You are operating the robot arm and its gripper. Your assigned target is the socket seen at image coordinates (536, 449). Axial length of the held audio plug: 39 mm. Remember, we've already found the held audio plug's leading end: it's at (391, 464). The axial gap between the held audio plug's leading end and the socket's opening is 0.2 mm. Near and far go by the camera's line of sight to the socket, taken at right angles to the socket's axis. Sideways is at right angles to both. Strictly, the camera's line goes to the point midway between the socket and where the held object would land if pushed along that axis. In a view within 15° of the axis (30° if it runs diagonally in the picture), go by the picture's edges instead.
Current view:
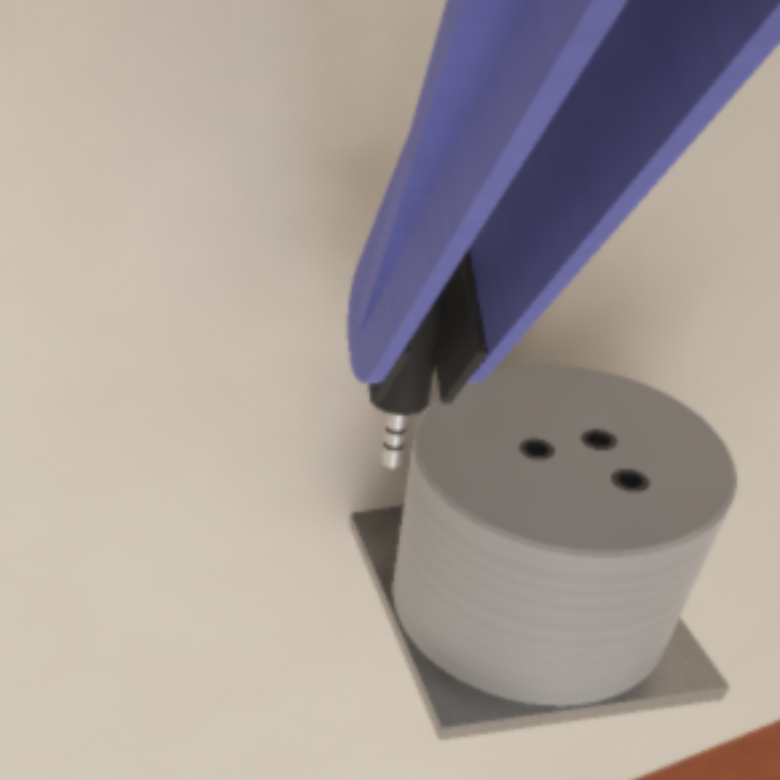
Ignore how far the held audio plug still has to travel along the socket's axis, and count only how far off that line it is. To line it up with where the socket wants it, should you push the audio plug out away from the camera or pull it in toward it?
Push out

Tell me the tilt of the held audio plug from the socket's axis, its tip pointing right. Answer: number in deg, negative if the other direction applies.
0

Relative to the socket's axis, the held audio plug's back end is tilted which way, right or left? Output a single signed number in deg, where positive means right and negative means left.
0

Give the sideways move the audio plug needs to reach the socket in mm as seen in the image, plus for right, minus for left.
+24.3 mm

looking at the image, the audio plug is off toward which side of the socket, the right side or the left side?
the left side

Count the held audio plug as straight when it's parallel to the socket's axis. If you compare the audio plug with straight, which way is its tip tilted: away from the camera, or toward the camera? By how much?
Toward the camera, 5 degrees

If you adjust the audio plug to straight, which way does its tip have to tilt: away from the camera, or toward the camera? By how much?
Away from the camera, 5 degrees

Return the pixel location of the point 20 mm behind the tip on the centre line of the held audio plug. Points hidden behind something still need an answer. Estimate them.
(403, 370)

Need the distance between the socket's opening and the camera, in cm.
19.5 cm

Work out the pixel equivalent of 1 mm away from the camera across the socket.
3.4

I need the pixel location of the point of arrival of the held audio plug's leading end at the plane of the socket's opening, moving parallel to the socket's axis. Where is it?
(391, 464)

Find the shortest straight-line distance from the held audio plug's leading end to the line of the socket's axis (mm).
26.4 mm
